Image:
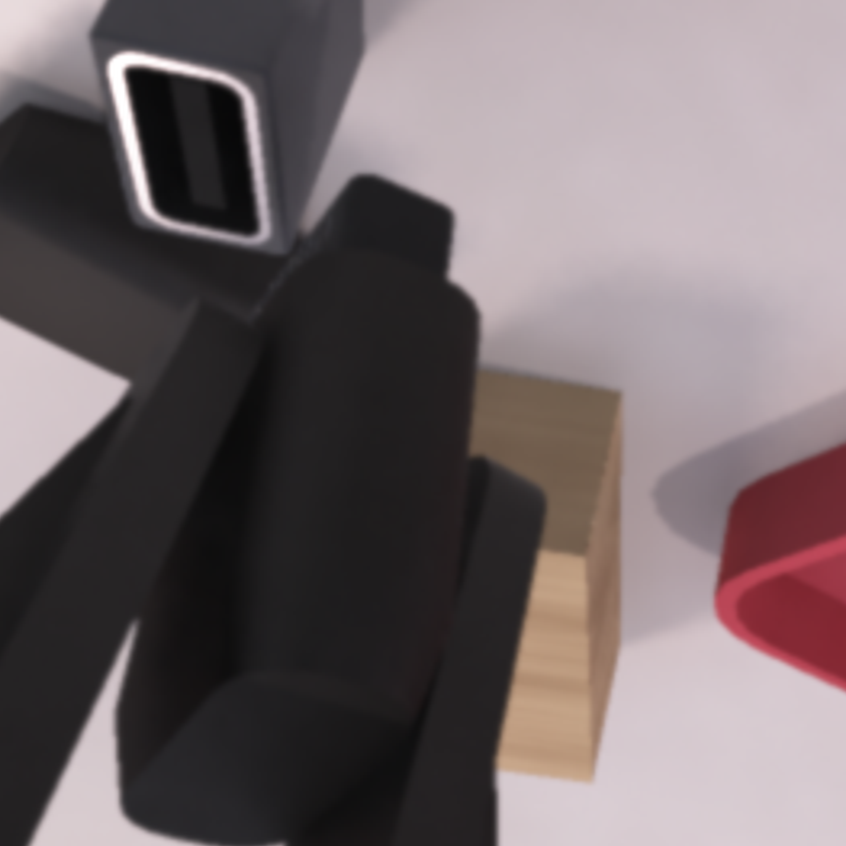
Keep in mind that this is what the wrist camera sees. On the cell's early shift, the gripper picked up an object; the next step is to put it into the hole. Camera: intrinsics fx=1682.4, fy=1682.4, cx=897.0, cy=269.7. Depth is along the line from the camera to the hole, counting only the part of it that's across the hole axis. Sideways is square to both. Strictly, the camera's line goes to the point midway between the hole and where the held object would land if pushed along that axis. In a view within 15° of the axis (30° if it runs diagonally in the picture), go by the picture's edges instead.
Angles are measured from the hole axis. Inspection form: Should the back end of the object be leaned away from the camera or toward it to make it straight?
The back end should be leaned 13° away from the camera.
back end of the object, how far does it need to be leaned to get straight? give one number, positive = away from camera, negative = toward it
+13°
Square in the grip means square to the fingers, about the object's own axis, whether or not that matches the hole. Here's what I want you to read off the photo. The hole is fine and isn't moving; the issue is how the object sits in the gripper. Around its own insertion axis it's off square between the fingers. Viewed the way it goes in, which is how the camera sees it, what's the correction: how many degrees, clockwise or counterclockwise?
2 degrees clockwise
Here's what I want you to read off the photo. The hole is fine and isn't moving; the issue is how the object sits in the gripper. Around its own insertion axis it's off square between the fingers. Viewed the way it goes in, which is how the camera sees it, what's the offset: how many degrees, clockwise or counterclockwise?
2 degrees counterclockwise
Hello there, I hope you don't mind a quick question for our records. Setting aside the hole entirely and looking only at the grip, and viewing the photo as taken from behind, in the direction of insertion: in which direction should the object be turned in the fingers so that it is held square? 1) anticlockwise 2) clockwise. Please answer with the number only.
2
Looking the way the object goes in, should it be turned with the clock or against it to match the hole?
Against it
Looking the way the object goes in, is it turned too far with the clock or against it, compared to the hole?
With it
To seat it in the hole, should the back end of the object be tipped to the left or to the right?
left
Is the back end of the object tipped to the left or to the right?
right
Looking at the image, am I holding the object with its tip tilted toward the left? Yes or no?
Yes
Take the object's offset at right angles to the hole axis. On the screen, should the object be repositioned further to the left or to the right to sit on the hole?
It should be repositioned further to the left.
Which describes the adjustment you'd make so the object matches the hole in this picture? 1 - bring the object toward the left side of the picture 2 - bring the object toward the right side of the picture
1
